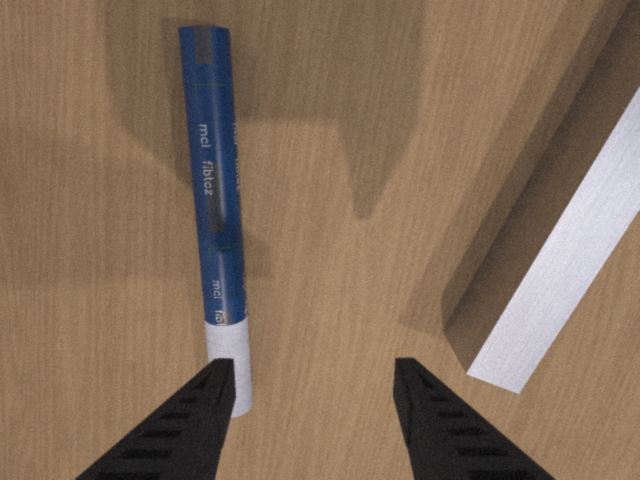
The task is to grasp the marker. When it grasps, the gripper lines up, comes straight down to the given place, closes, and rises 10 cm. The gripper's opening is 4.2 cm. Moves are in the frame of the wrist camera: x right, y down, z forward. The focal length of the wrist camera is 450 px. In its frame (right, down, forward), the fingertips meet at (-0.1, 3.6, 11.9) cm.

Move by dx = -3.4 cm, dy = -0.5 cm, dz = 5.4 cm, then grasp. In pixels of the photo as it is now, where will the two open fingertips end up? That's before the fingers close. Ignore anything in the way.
(173, 322) and (282, 321)

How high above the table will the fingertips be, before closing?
0.7 cm

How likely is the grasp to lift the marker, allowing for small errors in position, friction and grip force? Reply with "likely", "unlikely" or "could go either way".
likely

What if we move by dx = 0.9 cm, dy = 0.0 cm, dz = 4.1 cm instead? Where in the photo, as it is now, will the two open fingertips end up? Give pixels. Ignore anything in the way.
(281, 342) and (399, 342)

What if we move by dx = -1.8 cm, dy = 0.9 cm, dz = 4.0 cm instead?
(206, 368) and (325, 367)
